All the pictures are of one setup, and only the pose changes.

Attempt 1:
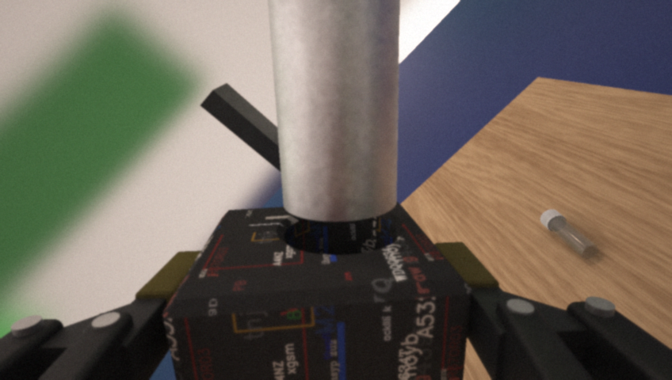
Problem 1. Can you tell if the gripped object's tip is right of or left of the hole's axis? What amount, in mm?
0.0 mm
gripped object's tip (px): [339, 200]
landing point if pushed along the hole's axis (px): [340, 225]

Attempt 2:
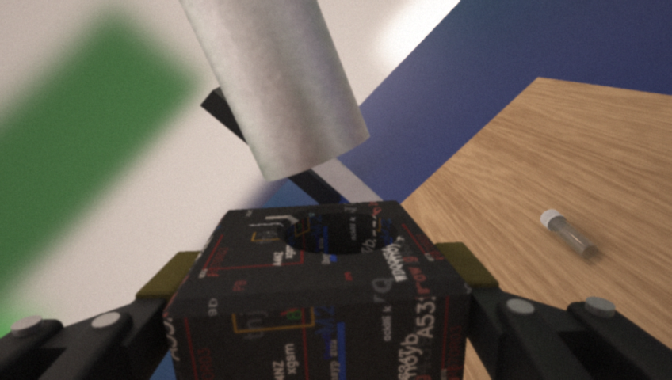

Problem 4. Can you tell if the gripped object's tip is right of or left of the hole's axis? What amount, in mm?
6.0 mm left
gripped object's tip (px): [317, 156]
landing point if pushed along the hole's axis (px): [320, 222]

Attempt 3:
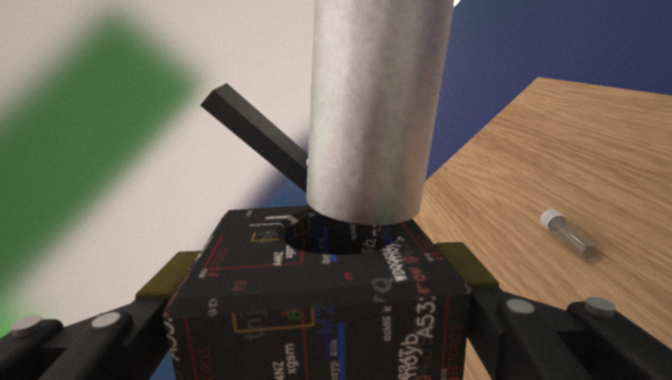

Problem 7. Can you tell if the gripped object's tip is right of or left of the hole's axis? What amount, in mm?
6.6 mm right
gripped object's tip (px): [362, 200]
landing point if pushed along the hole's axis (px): [363, 225]

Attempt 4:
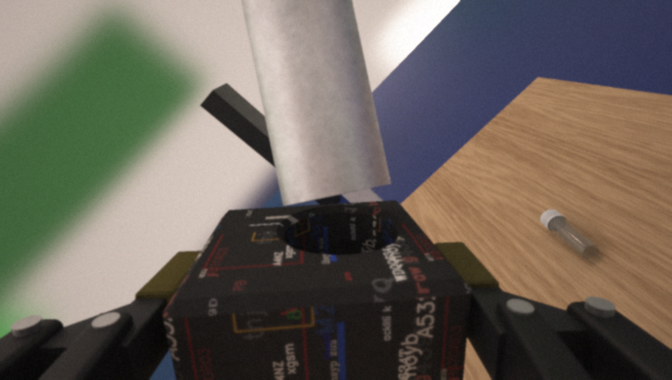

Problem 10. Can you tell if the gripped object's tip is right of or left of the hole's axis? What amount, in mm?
0.8 mm left
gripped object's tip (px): [337, 194]
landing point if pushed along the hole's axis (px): [337, 221]

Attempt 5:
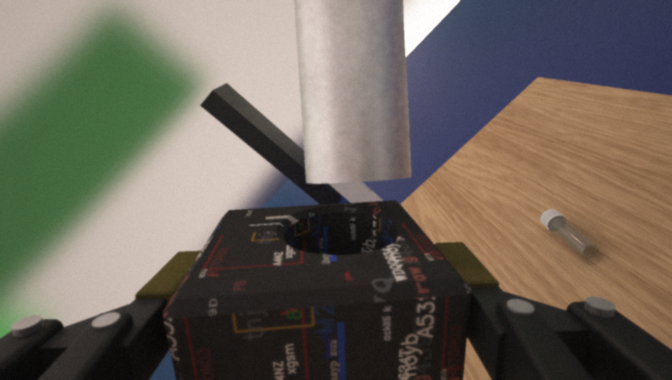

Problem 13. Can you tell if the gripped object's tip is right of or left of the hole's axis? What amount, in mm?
5.6 mm right
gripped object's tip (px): [358, 179]
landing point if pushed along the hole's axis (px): [358, 214]

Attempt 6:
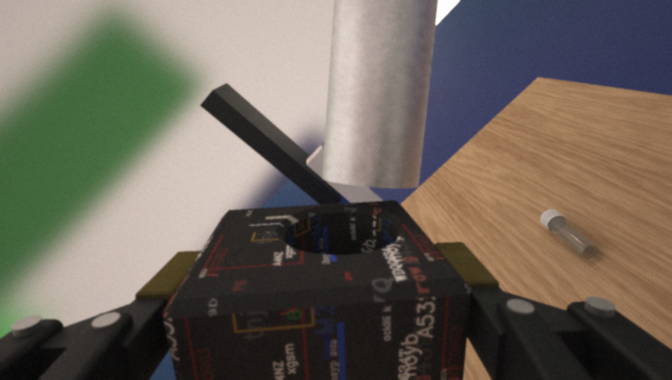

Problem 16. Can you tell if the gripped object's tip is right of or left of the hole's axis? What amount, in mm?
9.3 mm right
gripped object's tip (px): [369, 181]
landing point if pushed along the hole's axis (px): [369, 204]

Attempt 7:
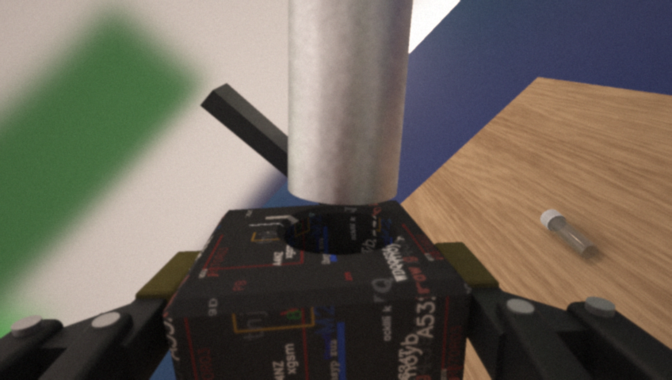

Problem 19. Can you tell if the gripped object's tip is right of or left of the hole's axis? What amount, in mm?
0.8 mm right
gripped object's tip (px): [342, 188]
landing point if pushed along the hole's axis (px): [343, 219]

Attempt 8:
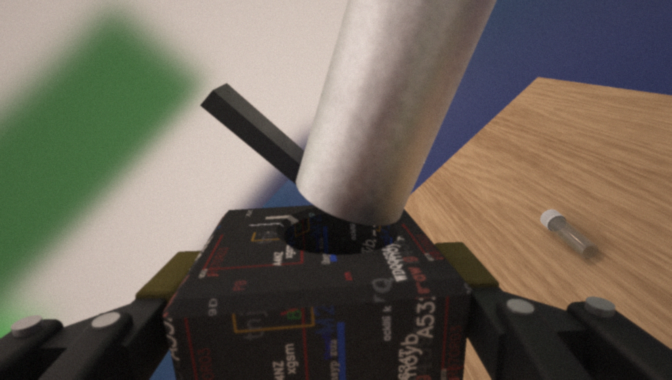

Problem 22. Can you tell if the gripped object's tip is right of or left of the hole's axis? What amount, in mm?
2.8 mm right
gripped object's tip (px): [349, 194]
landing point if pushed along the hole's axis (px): [349, 222]
